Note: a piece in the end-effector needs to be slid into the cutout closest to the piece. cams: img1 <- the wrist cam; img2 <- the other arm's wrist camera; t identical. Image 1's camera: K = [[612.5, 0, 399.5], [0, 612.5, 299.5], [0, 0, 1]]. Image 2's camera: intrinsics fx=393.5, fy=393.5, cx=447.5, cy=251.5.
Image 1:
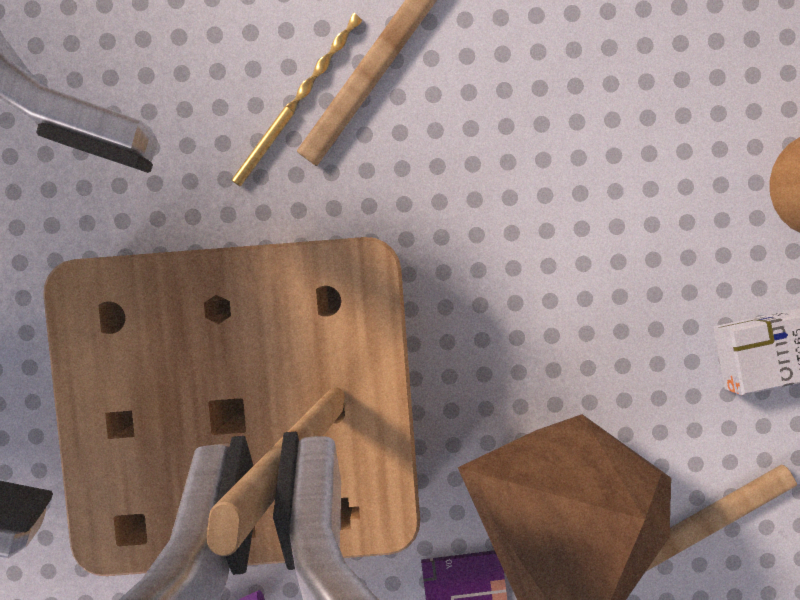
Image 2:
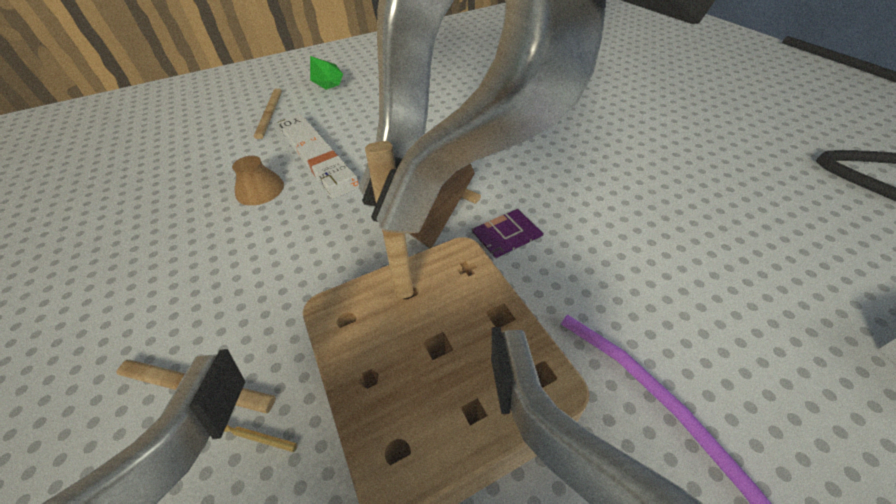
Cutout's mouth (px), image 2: (409, 293)
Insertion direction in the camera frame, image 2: [0.05, 0.66, 0.75]

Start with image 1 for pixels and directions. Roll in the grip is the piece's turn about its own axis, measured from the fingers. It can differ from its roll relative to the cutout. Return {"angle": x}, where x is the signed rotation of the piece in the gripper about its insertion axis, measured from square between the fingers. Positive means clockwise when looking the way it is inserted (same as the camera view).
{"angle": 12}

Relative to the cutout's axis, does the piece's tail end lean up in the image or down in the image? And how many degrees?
0 degrees

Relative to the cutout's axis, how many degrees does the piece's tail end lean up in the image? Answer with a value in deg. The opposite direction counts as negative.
0
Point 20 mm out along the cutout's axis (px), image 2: (403, 261)

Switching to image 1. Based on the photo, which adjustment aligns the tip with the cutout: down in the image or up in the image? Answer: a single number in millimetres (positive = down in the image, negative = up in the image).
1.9

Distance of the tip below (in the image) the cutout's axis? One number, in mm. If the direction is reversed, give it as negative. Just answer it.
-1.9
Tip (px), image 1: (335, 401)

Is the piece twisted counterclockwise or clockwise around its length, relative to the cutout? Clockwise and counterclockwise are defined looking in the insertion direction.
Clockwise

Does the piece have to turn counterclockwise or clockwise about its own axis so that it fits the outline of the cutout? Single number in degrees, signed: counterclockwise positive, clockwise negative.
12
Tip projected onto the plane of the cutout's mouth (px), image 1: (335, 400)
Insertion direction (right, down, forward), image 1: [0.00, -0.05, 1.00]
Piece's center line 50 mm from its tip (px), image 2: (389, 209)
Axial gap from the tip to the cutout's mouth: 0.6 mm

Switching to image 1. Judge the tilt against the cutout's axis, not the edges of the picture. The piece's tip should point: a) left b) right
a
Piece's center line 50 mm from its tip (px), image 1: (276, 468)
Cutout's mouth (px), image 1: (334, 408)
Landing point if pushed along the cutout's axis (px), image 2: (404, 294)
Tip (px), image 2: (404, 293)
